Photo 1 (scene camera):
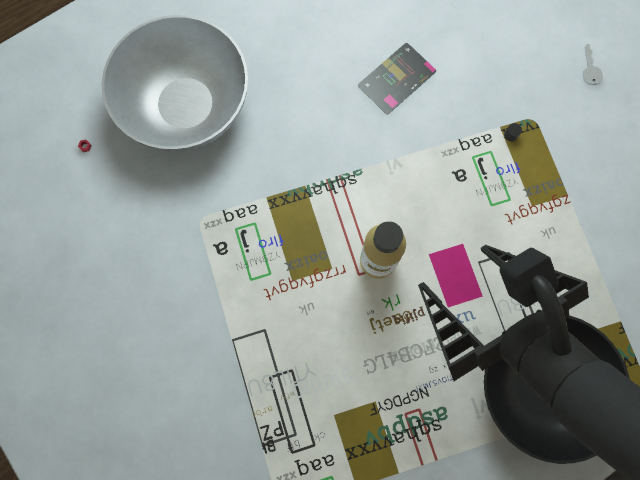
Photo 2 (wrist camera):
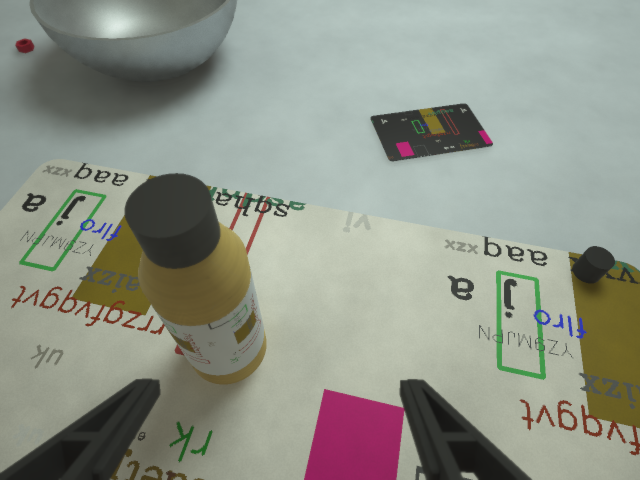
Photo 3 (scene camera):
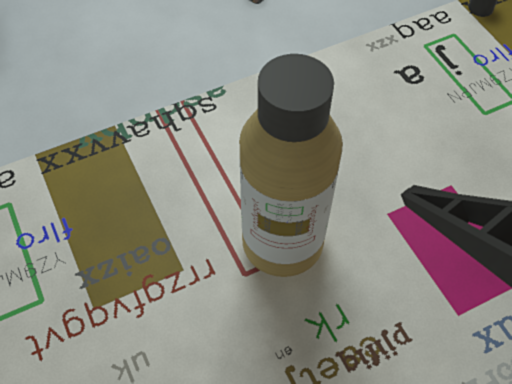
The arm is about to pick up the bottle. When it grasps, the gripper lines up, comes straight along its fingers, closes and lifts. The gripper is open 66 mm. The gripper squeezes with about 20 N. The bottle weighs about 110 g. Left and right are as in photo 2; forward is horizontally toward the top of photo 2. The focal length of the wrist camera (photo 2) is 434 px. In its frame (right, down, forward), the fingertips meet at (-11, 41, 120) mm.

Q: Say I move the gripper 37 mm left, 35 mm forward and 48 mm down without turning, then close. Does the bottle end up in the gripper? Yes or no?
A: No

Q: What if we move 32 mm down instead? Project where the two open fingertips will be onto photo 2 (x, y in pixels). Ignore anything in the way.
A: (188, 416) and (384, 416)

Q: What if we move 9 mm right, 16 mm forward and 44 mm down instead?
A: (225, 380) and (399, 380)

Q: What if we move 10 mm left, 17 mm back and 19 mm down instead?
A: (131, 466) and (360, 467)

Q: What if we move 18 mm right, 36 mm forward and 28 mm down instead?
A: (251, 313) and (426, 314)

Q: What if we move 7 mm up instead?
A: (153, 378) and (403, 379)

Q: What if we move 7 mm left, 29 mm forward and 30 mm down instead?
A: (181, 332) and (358, 332)

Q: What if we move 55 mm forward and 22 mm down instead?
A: (207, 262) and (375, 263)
